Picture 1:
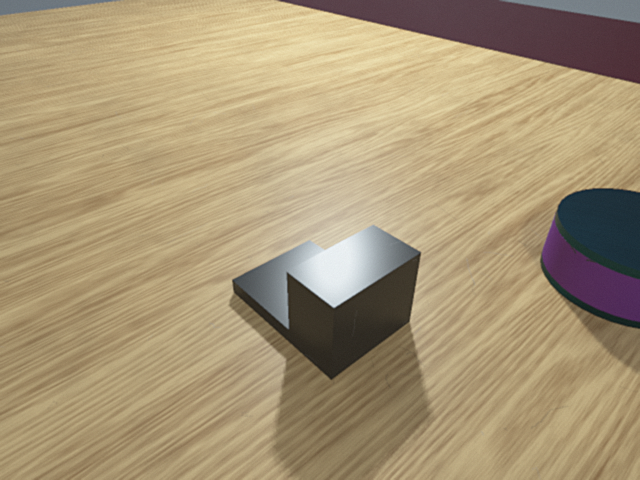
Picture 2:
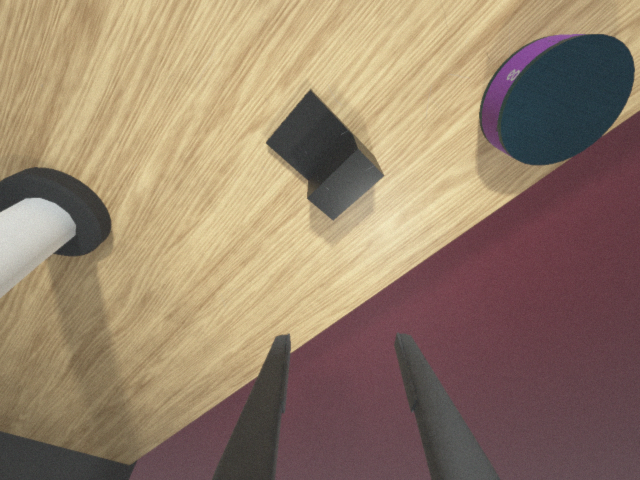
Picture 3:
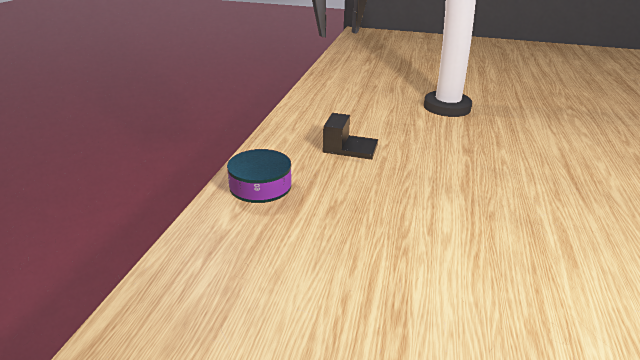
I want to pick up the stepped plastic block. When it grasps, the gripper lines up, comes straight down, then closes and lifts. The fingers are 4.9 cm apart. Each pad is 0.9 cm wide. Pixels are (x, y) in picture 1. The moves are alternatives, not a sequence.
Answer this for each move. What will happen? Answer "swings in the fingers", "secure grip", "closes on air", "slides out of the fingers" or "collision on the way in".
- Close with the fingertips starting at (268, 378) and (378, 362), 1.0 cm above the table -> slides out of the fingers
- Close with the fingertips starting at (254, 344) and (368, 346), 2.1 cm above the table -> slides out of the fingers
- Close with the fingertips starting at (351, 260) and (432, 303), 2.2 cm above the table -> secure grip
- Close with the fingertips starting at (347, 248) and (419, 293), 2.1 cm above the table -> secure grip
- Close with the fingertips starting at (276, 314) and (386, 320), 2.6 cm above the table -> slides out of the fingers
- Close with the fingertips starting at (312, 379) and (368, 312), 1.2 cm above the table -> collision on the way in
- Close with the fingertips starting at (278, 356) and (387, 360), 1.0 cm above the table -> slides out of the fingers
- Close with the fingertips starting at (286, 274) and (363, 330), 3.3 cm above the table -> secure grip
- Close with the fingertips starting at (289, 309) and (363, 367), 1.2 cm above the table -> secure grip
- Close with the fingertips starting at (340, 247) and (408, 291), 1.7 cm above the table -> collision on the way in
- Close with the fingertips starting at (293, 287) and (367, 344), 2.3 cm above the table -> secure grip
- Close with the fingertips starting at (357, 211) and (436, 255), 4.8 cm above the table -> closes on air
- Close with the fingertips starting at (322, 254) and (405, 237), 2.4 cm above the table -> closes on air
